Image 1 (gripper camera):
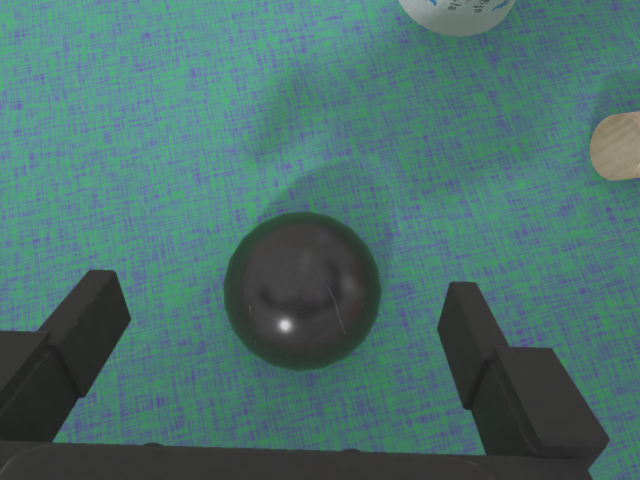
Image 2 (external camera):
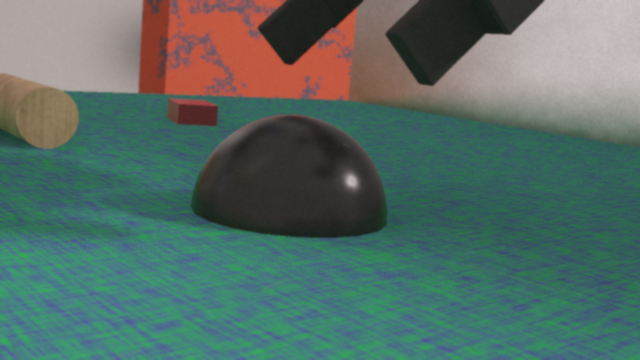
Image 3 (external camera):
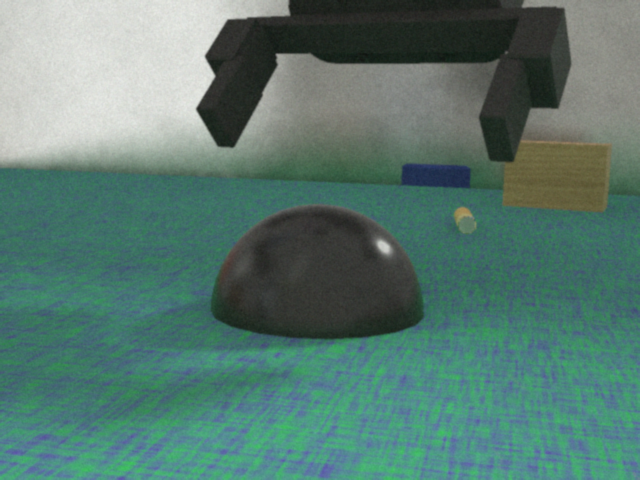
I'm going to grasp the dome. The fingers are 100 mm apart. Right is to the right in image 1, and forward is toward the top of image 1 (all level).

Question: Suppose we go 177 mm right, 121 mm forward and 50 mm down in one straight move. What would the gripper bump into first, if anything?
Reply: The rod
